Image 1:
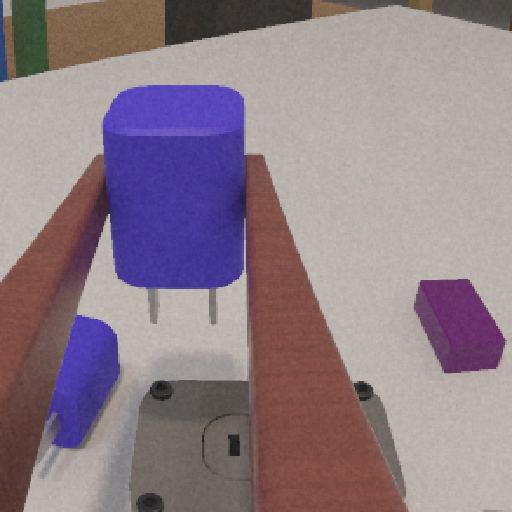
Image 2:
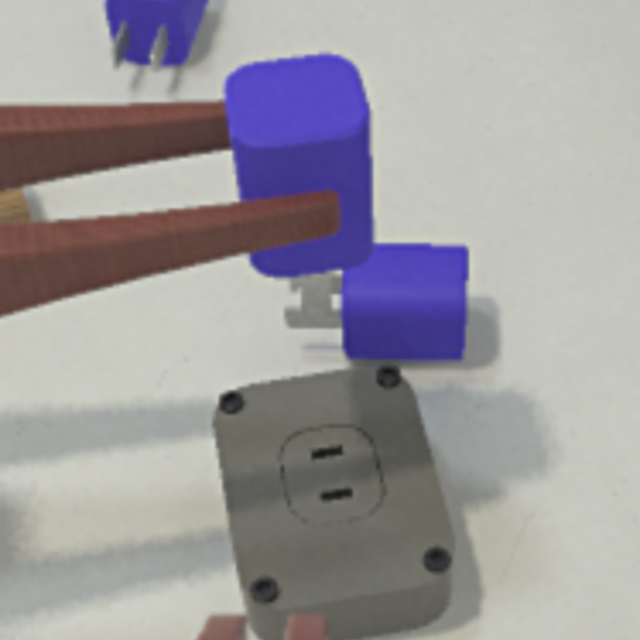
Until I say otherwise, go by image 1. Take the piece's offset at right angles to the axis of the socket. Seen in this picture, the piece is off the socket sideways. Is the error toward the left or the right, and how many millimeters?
Toward the left, 18.7 mm

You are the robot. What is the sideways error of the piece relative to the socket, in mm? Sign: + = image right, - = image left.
-18.7 mm

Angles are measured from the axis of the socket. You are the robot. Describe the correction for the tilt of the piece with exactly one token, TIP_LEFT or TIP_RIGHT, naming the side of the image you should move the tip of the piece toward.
TIP_LEFT

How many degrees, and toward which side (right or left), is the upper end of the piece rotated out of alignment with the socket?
2.0° to the left

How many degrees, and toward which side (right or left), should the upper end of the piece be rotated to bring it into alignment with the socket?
2.0° to the right
